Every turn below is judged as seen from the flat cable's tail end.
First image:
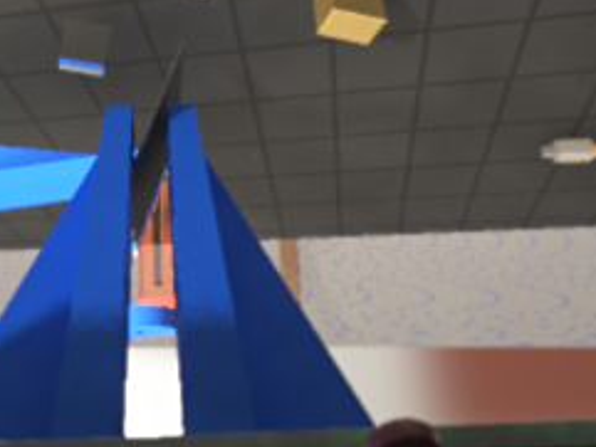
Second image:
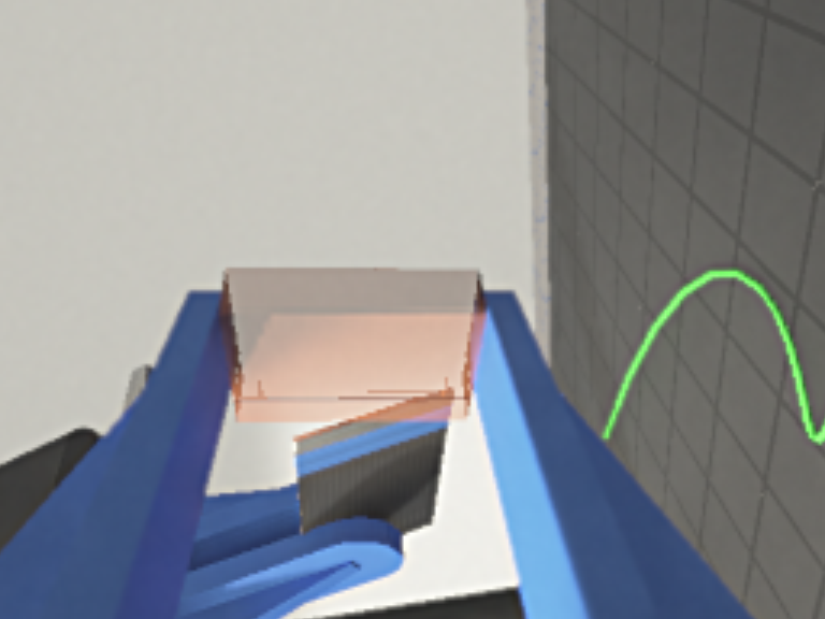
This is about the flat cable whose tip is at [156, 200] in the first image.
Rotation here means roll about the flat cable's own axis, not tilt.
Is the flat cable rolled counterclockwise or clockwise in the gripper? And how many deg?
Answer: clockwise, 20°

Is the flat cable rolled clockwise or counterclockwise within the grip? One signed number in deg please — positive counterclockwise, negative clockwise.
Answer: -20
